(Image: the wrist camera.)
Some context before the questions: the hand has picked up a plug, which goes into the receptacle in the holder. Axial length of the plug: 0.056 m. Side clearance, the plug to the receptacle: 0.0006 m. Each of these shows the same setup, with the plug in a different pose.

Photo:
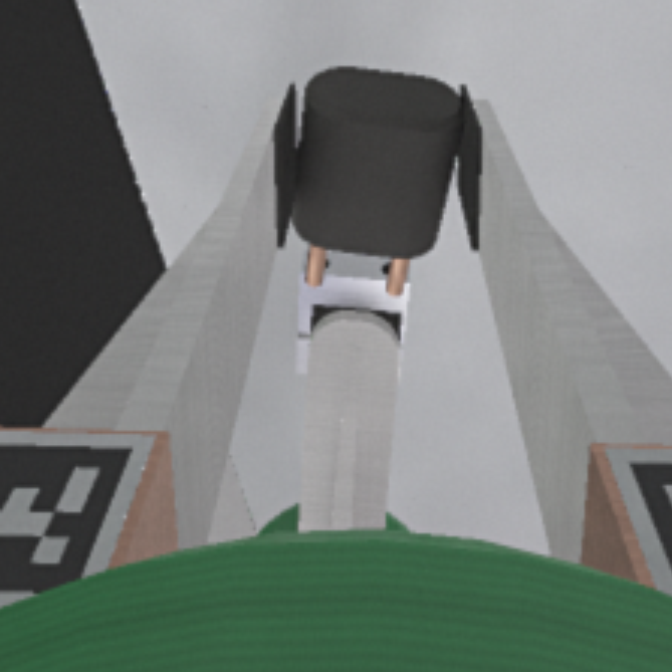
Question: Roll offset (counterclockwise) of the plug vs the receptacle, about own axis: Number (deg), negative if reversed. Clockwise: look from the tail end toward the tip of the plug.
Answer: 2

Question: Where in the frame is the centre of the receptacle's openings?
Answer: [355, 266]

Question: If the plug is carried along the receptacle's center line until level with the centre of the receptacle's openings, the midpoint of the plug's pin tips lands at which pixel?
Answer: [352, 312]

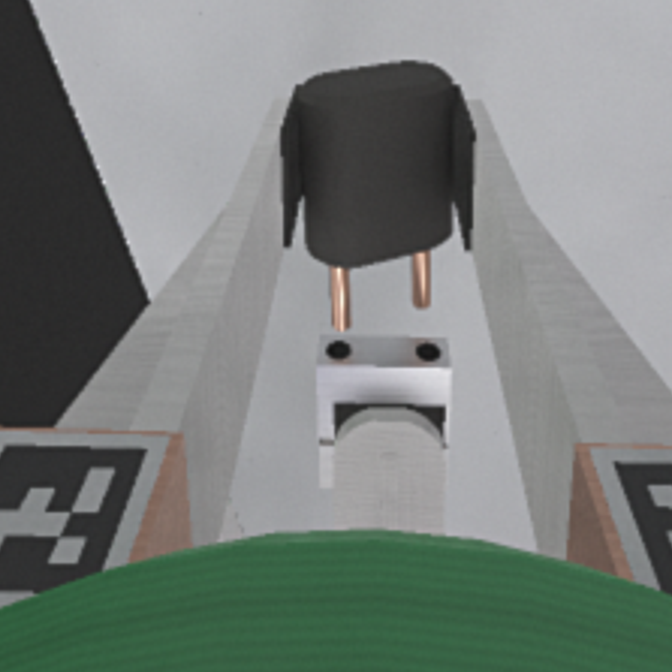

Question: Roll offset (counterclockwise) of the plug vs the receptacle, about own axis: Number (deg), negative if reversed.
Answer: 22

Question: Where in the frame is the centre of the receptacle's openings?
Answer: [383, 351]

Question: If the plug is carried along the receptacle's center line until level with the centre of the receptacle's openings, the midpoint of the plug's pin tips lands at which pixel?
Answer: [382, 325]

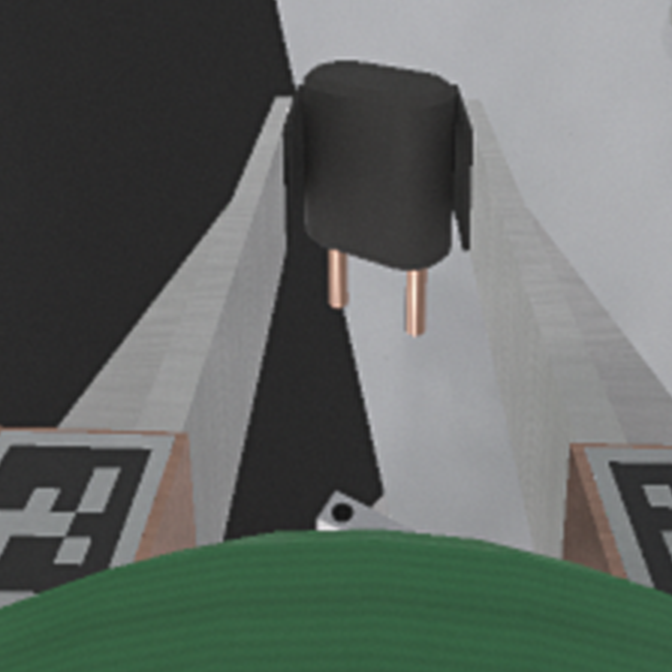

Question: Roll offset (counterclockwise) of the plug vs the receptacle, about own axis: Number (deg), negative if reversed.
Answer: 0

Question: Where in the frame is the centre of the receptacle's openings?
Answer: [376, 530]

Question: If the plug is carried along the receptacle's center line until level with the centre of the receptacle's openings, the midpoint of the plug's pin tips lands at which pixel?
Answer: [375, 531]

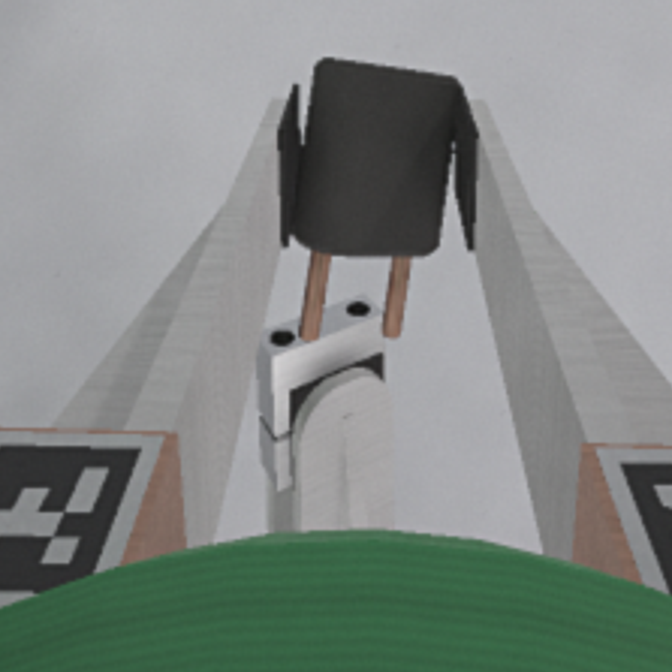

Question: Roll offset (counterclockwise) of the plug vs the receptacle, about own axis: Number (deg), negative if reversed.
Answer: -5

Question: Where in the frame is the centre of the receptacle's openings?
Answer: [321, 323]

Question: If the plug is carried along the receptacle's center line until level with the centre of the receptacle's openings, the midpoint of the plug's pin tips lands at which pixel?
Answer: [350, 356]

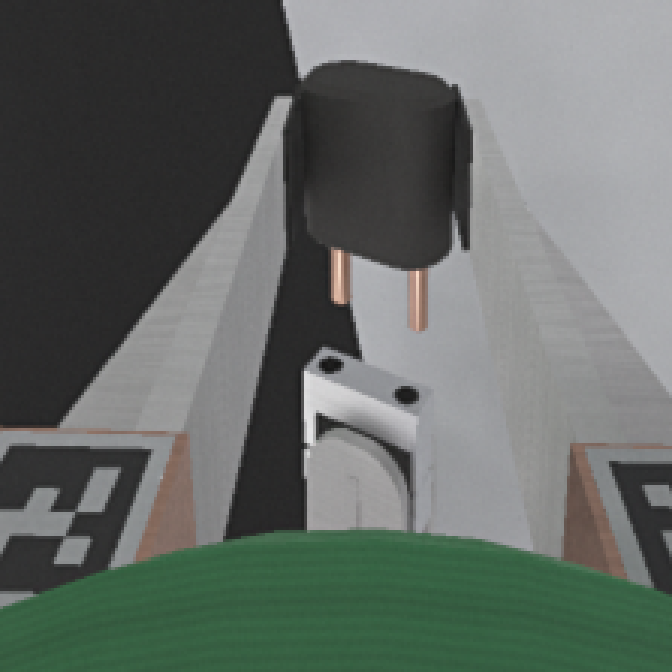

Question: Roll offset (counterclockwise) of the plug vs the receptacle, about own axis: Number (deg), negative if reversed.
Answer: -1

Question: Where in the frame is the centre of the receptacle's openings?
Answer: [367, 379]

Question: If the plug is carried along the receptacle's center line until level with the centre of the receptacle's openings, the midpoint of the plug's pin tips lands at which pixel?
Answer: [378, 365]

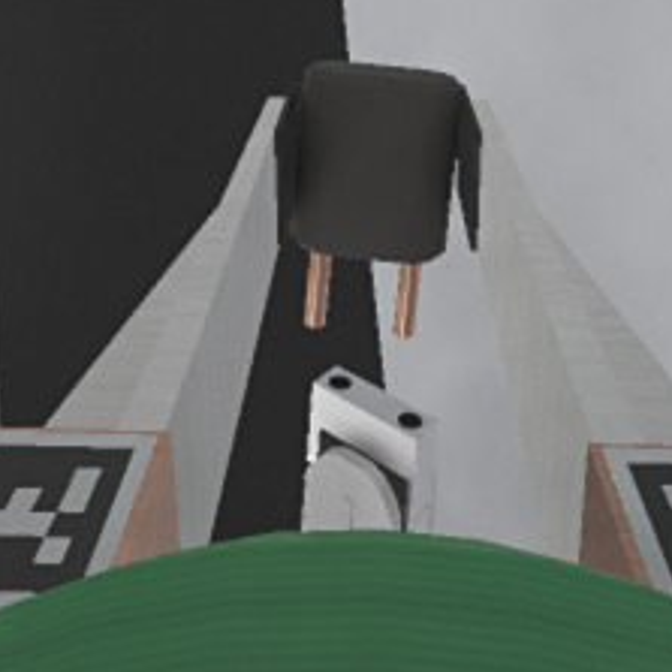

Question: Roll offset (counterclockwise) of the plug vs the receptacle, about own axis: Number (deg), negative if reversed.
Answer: 34

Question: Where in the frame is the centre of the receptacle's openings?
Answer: [373, 400]

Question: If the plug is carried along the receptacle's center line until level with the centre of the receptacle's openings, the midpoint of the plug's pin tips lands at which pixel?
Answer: [351, 417]

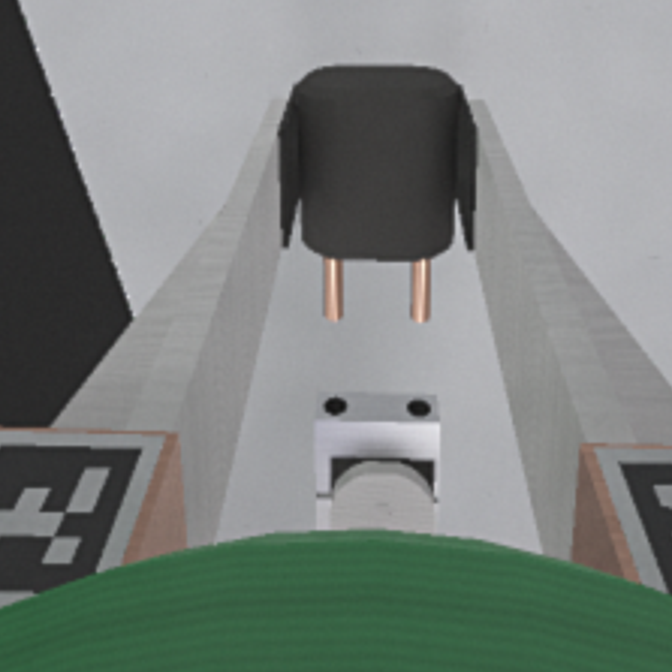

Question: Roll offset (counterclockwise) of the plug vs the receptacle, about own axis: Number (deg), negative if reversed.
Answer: 0

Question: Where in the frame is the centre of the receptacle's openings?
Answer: [377, 407]

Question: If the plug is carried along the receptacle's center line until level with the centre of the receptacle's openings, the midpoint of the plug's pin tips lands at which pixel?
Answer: [377, 407]

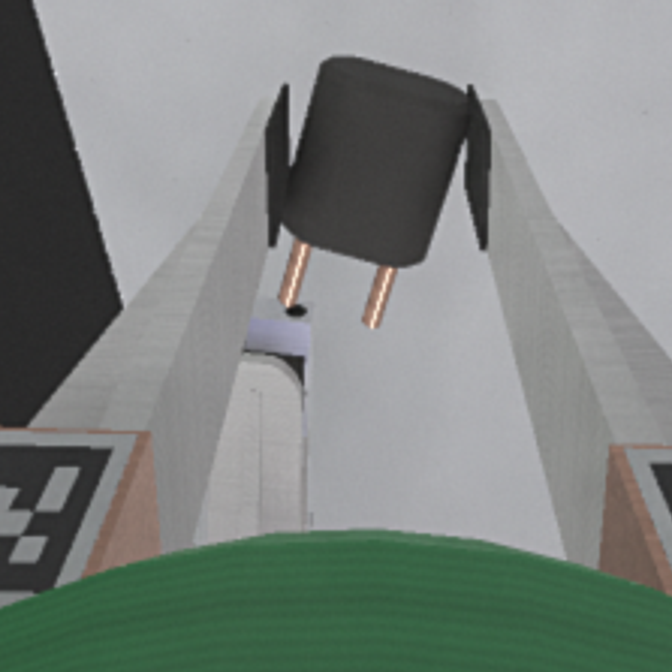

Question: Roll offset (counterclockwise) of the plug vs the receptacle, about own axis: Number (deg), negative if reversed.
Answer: 3

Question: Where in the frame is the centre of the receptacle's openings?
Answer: [259, 307]

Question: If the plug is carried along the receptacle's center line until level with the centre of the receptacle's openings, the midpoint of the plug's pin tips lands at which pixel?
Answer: [326, 379]
